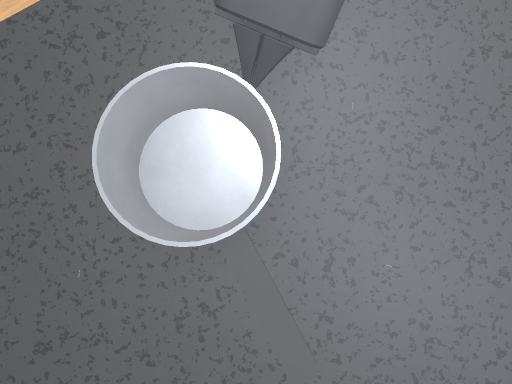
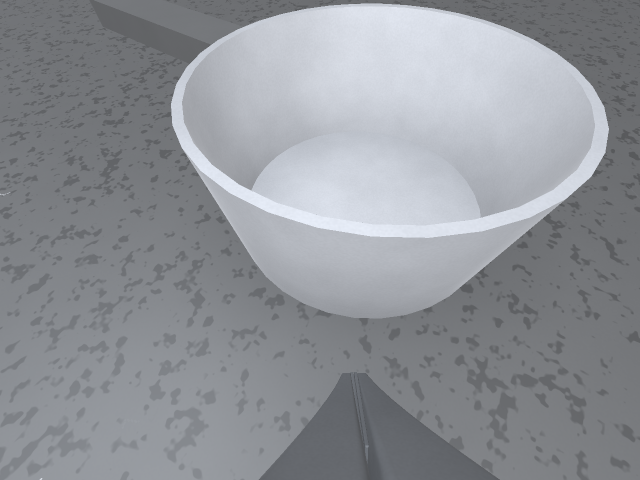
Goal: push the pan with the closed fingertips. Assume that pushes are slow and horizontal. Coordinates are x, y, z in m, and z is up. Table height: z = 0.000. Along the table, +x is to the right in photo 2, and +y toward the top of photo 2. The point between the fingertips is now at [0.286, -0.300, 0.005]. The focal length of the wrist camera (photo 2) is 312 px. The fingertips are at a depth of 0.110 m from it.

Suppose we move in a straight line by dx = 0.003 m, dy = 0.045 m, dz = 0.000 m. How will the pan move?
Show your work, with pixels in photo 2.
The push goes from [353, 383] to [353, 272].
In photo 2, it goes mostly up.
The center of mass is at [353, 161]. Projected to the push's height, it's at [350, 193].
The push's line passes through the center of mass.
Pushing up, through the center of mass, slides it with almost no turn.
Answer: It slides along with almost no turn.
